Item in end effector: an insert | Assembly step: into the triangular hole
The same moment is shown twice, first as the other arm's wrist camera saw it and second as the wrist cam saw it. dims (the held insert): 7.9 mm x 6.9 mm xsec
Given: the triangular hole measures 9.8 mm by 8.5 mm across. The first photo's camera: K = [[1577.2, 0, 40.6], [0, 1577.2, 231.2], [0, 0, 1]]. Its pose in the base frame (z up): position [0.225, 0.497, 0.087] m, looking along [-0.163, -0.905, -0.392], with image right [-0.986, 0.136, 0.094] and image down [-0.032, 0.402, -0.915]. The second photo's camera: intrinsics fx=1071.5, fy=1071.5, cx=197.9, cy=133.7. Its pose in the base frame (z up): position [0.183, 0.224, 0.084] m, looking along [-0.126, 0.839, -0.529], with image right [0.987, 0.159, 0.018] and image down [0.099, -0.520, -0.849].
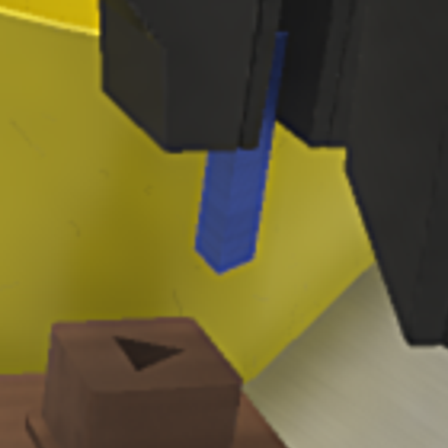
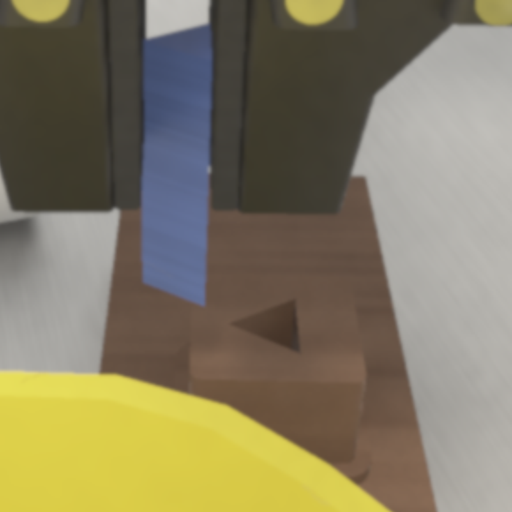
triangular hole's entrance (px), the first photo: (145, 352)
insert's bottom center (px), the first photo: (222, 261)
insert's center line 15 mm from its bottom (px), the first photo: (238, 152)
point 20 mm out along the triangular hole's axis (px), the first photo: (164, 208)
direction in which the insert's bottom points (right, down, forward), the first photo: [-0.09, 0.92, 0.39]
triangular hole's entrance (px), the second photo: (274, 324)
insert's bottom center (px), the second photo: (183, 282)
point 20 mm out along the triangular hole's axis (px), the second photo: (284, 189)
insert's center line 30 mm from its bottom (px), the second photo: (187, 45)
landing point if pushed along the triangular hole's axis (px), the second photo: (182, 349)
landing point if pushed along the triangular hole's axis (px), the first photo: (211, 331)
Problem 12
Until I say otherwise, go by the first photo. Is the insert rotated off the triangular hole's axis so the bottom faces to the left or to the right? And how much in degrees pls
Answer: right, 0.3°
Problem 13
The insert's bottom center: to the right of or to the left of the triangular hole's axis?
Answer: right
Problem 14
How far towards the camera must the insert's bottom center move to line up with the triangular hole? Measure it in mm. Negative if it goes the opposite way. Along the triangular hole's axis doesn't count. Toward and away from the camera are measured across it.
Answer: 8.9
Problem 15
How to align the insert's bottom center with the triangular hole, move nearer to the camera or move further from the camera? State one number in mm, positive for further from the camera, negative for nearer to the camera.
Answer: -8.9
